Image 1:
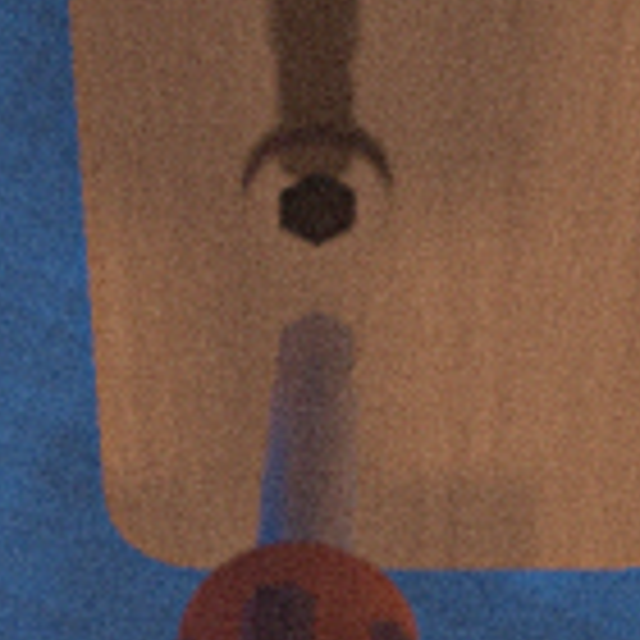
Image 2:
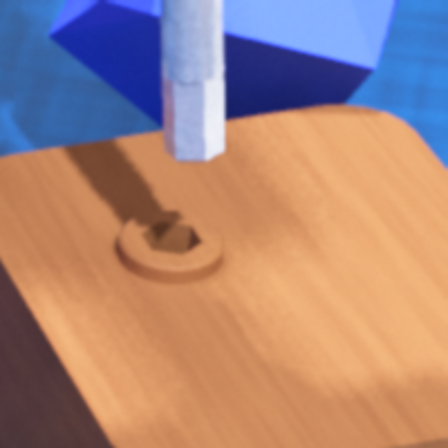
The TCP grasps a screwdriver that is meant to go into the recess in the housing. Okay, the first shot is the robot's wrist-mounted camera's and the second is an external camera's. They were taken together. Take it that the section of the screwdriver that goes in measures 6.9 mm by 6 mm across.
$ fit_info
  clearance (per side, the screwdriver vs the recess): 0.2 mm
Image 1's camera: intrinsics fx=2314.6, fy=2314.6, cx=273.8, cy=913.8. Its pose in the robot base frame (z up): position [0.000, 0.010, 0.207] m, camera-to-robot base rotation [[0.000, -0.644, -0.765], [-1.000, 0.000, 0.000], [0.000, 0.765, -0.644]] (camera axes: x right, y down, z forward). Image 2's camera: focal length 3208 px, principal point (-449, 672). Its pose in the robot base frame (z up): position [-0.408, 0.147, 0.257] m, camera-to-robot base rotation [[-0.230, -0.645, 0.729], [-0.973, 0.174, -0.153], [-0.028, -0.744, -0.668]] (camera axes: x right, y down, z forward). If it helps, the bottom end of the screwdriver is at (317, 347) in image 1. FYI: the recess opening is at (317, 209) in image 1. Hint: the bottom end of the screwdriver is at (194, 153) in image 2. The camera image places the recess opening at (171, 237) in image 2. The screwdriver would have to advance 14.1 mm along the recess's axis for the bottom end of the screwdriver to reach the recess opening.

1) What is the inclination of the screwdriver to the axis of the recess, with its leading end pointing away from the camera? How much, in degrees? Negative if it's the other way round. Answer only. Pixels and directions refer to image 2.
-11

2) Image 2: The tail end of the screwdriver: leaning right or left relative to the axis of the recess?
Left

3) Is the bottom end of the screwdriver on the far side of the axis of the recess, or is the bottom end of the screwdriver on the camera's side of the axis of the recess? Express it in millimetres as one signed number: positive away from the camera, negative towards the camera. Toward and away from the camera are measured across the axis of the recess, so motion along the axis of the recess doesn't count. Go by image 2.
-3
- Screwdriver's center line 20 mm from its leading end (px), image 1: (310, 455)
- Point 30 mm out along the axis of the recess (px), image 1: (322, 434)
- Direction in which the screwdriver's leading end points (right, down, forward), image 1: [0.04, -0.60, 0.80]
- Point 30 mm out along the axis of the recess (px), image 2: (198, 18)
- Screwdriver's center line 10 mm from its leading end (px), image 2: (192, 71)
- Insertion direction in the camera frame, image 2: [0.03, 0.74, 0.67]
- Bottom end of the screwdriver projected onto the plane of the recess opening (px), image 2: (181, 254)
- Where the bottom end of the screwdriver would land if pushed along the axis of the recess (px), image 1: (315, 246)
